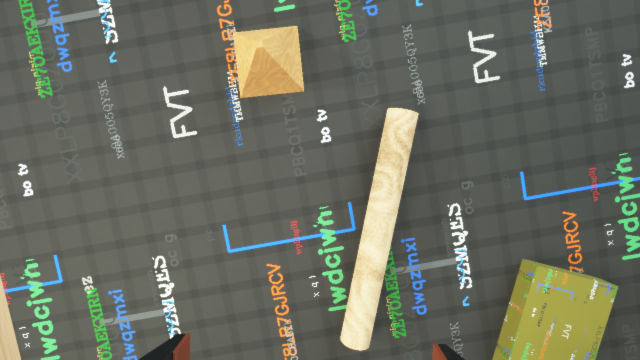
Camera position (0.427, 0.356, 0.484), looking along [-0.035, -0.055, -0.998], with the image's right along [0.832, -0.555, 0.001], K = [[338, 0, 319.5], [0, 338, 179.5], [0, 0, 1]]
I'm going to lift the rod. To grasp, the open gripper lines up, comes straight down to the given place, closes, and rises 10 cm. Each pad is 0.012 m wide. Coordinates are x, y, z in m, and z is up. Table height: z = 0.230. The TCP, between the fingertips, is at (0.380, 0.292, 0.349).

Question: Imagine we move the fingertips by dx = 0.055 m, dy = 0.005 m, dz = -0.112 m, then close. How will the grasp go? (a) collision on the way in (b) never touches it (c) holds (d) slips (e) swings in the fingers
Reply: c

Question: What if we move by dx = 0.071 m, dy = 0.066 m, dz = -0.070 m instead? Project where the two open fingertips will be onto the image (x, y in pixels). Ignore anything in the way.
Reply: (268, 129) and (433, 136)

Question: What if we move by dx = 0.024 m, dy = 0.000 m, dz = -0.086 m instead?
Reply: (269, 254) and (420, 261)

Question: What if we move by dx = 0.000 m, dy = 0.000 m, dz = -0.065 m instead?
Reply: (230, 286) and (395, 293)

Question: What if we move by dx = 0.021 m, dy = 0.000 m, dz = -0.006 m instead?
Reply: (236, 312) and (469, 321)
